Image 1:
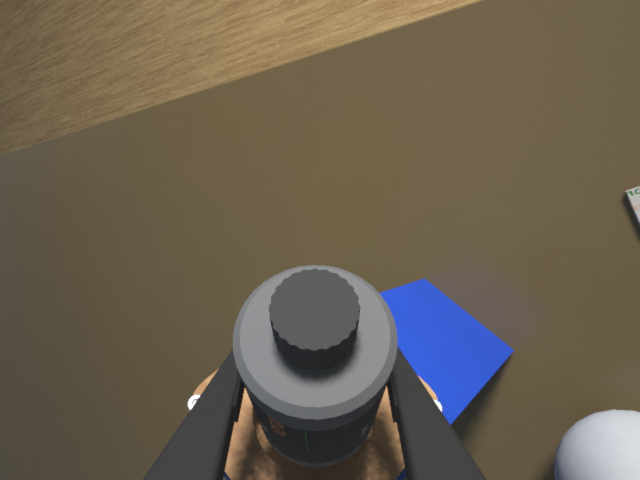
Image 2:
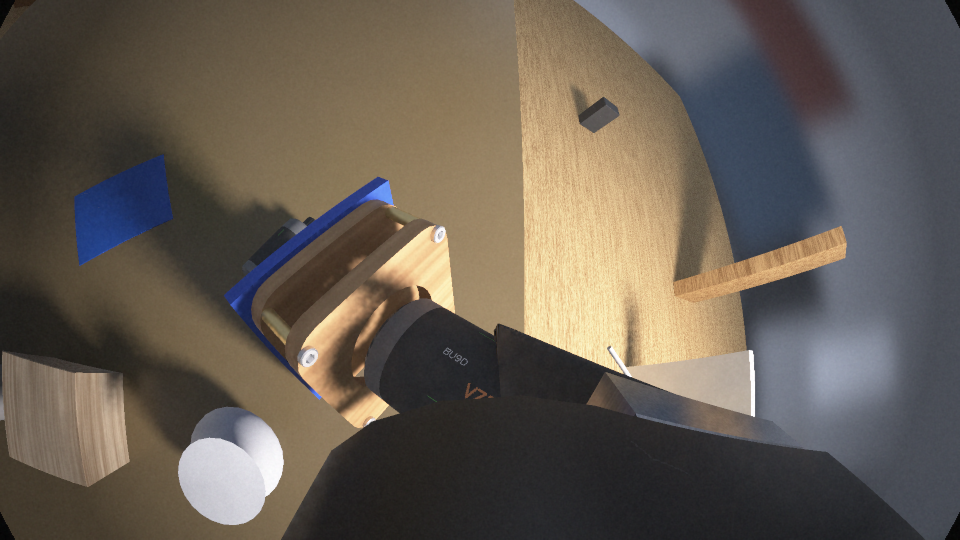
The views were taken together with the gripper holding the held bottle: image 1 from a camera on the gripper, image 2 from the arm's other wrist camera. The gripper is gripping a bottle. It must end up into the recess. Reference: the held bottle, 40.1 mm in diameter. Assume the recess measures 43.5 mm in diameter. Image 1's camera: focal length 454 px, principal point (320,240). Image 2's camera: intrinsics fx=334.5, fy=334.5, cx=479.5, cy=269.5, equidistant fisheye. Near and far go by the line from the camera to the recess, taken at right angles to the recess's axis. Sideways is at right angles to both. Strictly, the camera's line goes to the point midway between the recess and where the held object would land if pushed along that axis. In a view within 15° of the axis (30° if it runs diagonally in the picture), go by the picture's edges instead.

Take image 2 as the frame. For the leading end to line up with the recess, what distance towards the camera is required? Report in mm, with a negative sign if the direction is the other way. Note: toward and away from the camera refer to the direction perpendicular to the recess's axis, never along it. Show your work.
Image 2: leading end at (400,344), recess at (395,338)
Image 1: leading end at (316,405), recess at (314,407)
Let g be the gap along the axis, d the offset away from image 2's camera, and s the offset downward in image 2
s ≈ 0.8 mm
In image 2 it looks 2.6 mm out along the axis: 0.88 g + 0.48 d = 2.6
In image 1 it looks 0.8 mm out along the axis: 0.27 g + 0.81 d - 0.51 s = 0.8
Solving: g = 2.6 mm, d = 0.6 mm
Final answer: 0.6
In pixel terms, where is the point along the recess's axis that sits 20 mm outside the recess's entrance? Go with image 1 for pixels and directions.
(313,389)
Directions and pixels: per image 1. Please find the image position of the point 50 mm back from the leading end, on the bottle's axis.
(315,348)
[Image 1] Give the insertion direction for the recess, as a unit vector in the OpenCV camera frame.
[0.00, 0.59, 0.81]
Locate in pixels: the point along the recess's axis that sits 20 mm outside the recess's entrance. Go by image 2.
(437,367)
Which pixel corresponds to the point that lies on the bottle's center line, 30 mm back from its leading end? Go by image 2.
(467,388)
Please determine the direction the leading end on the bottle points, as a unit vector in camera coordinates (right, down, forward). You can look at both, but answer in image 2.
[-0.83, -0.41, 0.38]
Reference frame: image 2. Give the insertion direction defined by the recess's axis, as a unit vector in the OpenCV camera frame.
[-0.83, -0.41, 0.38]
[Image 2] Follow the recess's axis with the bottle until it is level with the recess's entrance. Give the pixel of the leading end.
(394,340)
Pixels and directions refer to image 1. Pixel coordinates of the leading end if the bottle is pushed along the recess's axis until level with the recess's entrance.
(316,407)
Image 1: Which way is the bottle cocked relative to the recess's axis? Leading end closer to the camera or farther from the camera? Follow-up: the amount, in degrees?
0°
